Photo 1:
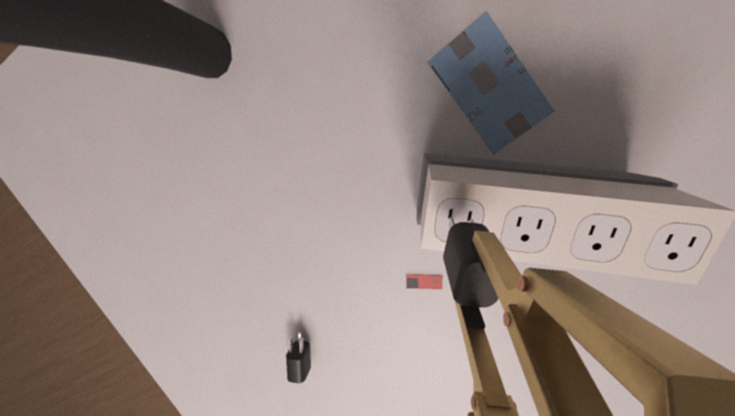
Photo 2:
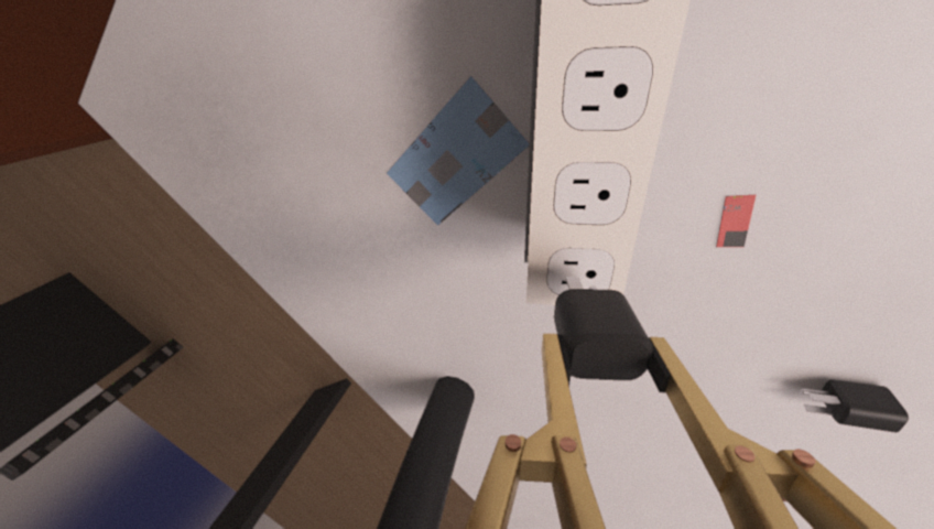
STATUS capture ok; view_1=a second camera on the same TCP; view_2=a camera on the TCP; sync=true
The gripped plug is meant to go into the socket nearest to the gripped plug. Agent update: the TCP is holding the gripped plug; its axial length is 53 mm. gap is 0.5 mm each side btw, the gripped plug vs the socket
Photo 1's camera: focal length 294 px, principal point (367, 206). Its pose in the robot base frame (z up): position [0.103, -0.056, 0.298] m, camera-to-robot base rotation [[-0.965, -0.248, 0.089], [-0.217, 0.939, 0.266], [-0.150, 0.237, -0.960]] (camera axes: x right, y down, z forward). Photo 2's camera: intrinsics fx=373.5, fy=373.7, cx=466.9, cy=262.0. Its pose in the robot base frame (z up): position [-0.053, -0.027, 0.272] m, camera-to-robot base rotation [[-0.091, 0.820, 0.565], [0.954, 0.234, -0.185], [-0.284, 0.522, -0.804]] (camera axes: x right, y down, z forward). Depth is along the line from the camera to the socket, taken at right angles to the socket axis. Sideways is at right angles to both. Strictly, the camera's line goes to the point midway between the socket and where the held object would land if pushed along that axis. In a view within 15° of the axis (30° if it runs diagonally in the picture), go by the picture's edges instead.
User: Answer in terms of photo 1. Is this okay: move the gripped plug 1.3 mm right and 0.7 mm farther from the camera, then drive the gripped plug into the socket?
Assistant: Not yet. Swing the gripped plug's tail end 3 degrees left and 8 degrees closer to the camera, pivoting on its tip. Then make that move, and guide it straight in.
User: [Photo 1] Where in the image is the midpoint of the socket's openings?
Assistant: (458, 221)
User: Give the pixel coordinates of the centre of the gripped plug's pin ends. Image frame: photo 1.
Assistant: (458, 228)
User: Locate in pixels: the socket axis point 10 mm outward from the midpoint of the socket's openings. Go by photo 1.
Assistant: (460, 228)
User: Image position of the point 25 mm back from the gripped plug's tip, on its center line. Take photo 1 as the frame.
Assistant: (467, 251)
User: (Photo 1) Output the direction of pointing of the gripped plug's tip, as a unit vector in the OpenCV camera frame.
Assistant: [0.07, -0.45, 0.89]
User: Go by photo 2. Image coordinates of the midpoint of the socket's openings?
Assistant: (579, 273)
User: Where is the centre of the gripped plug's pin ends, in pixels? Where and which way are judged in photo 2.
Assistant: (581, 288)
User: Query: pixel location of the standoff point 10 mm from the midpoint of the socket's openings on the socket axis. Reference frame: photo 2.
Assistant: (581, 284)
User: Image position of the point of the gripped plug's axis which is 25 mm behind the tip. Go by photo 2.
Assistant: (592, 317)
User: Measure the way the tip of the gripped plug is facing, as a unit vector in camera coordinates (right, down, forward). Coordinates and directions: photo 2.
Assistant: [0.07, -0.45, 0.89]
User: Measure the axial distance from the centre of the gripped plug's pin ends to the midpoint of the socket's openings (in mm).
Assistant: 11.6
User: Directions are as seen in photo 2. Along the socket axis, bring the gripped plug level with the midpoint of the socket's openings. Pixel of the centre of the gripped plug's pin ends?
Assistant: (579, 276)
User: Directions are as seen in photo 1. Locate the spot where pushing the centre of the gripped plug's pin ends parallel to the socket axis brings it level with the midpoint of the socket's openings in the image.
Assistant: (456, 221)
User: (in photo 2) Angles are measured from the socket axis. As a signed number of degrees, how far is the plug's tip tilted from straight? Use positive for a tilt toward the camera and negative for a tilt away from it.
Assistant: -4°
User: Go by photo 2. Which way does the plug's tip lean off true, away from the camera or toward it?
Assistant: Away
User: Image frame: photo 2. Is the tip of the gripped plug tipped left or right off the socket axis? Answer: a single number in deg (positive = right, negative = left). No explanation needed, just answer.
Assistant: -7
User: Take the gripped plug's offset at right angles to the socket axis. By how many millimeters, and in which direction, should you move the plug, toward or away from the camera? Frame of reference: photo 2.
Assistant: 1.5 mm toward the camera
